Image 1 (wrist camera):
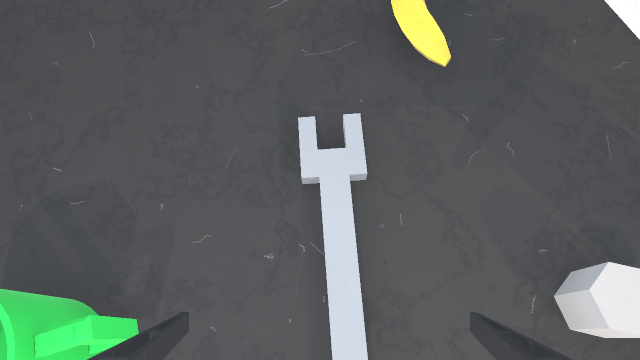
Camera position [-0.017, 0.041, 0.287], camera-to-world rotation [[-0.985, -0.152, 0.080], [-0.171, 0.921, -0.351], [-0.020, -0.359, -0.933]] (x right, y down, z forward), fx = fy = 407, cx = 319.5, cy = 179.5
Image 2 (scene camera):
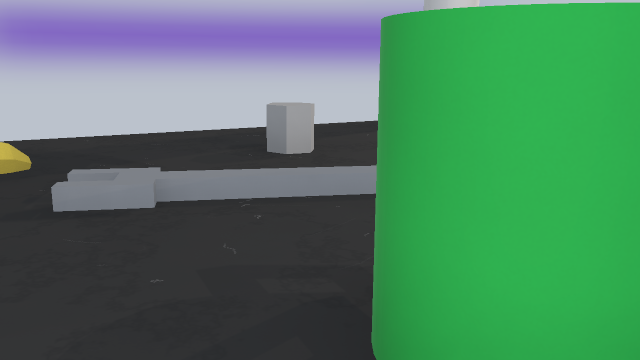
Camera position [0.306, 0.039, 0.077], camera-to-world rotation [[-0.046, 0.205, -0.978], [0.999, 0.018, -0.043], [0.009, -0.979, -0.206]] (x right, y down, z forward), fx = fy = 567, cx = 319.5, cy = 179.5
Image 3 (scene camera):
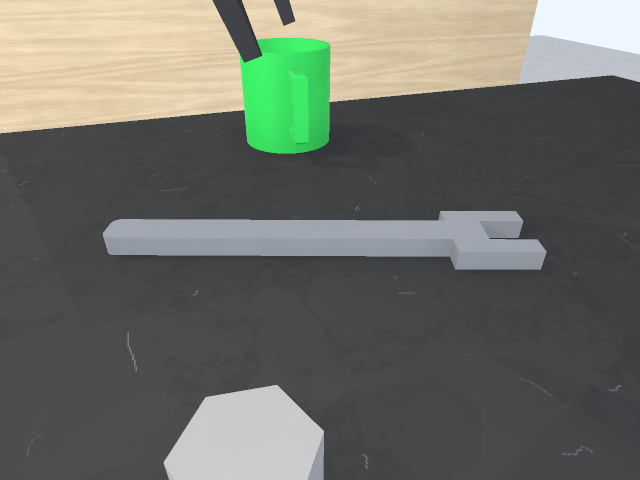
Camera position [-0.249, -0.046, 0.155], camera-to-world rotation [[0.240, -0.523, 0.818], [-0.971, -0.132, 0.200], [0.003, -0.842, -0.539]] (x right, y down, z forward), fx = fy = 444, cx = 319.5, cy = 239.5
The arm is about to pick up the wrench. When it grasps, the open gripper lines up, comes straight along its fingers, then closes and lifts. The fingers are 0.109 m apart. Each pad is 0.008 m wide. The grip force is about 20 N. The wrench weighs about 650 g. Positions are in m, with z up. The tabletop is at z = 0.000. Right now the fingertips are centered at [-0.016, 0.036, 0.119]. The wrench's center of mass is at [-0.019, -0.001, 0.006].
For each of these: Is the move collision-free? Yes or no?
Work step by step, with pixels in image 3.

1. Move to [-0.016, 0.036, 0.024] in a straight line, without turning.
Path of the gripper's tip: [275, 37] to [282, 203]
Height above the table: 0.119 m to 0.024 m
Nothing is in the way.
Answer: Yes
